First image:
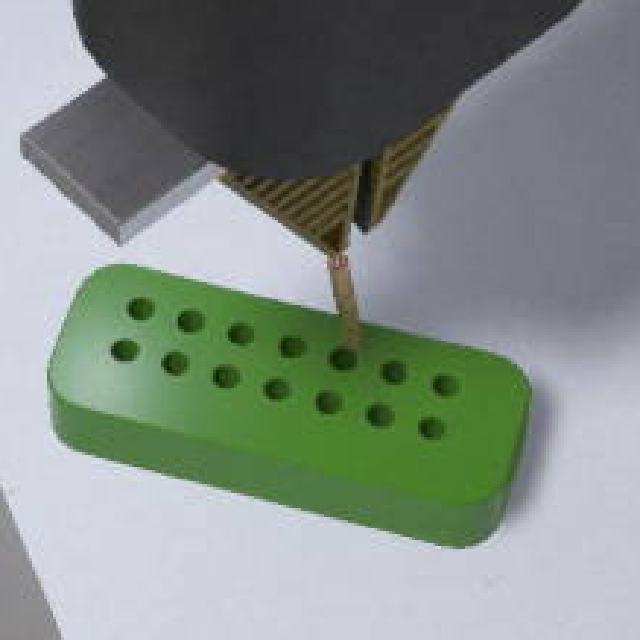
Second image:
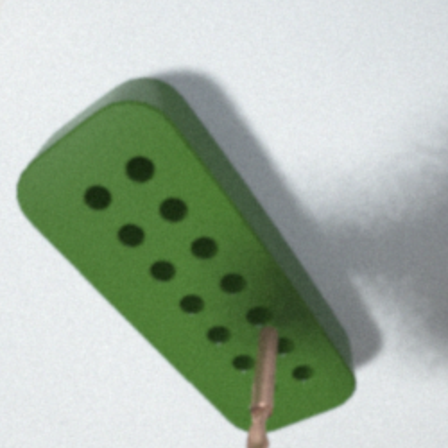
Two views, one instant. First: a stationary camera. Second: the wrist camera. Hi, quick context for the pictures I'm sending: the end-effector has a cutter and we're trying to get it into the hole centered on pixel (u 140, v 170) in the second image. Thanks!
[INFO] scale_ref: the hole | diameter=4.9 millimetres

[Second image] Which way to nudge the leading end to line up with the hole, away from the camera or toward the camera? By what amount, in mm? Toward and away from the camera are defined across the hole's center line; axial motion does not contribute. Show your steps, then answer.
The second image: leading end at (268,333), hole at (140,170)
The first image: leading end at (354,342), hole at (141,308)
Let g be the gap along the axis, d the offset away from the second image's camera, and s the offset to the right in the second image
s ≈ 26.0 mm
In the second image it looks 20.0 mm out along the axis: 0.45 g + 0.85 d - 0.27 s = 20.0
In the first image it looks -7.3 mm out along the axis: 0.57 g - 0.7 d + 0.43 s = -7.3
Solving: g = 4.0 mm, d = 29.7 mm
Answer: Toward, 29.7 mm
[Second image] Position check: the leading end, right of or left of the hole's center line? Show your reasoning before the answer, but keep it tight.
Leading end at (268,333), hole at (140,170)
Gap along the axis ≈ 4.2 mm
Pushed straight in, it lands at (268,319)
Its miss has a component of 143.9 px right
Scale that way ≈ 5.53 px/mm
Offset = 143.9 / 5.53 = 26.0 mm
Answer: Right
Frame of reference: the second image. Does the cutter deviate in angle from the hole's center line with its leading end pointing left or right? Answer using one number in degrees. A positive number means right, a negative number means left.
6
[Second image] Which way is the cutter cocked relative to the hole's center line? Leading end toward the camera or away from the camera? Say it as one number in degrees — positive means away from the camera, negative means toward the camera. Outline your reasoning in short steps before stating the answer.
If it were straight, the cutter would be seen about 42° from end-on
It's seen about 33° from end-on
Its back end leans 42 - 33 = 9° toward the camera, so its leading end points away from the camera
Answer: 9
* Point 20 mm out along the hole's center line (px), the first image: (138,243)
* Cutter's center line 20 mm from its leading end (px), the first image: (339,272)
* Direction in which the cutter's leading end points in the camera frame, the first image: [0.16, 0.63, 0.76]
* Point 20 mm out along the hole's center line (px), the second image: (116,231)
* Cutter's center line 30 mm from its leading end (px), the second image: (258,441)
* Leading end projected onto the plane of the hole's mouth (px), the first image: (353,355)
